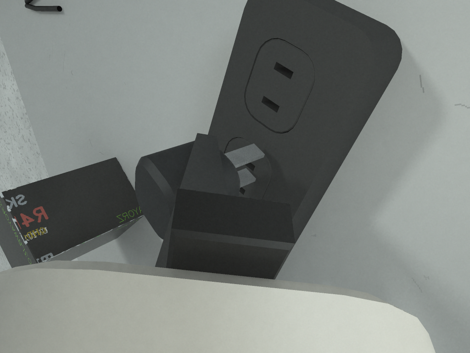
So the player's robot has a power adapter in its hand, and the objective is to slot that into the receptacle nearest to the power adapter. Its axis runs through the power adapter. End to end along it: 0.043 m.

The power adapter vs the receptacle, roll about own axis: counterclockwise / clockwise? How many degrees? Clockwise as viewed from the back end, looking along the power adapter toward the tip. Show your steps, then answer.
Across its tip, its midline runs from x=250, y=157 to x=260, y=168
Matched to the receptacle, that would run from x=250, y=157 to x=260, y=167
So it's rolled about 2° clockwise
Answer: 2 degrees clockwise

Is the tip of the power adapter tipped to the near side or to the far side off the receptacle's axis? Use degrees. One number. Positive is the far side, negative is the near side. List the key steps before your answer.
Tip at x=255, y=162
30 mm back along its center line: x=187, y=188
If it were straight, that would be at x=197, y=189
The difference has a component of 11.1 px to the far side
At about 1.89 px/mm, that's 11.1 / 1.89 = 5.9 mm
Its back end leans asin(5.9 / 30) = 11° that way, so its tip points to the near side
Answer: -11

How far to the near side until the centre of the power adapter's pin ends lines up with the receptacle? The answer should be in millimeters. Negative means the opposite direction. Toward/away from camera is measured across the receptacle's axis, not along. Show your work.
Tip at x=255, y=162, receptacle at x=242, y=175
Gap along the axis ≈ 2.6 mm
Pushed straight in, it lands at x=259, y=160
Its miss has a component of 21.6 px to the near side
Scale that way ≈ 1.87 px/mm
Offset = 21.6 / 1.87 = 11.6 mm
Answer: -11.6

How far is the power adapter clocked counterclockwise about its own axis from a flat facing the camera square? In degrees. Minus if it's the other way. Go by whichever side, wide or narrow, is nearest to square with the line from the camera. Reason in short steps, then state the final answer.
Across its tip, its midline runs from x=250, y=157 to x=260, y=168
Square to the camera, that would run from x=252, y=154 to x=258, y=170
So it's rolled about 35° counterclockwise
Answer: 35

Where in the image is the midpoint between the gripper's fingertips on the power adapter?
x=199, y=172

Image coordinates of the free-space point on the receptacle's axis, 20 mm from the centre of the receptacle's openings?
x=207, y=192

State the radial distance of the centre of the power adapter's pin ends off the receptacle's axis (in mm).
11.8
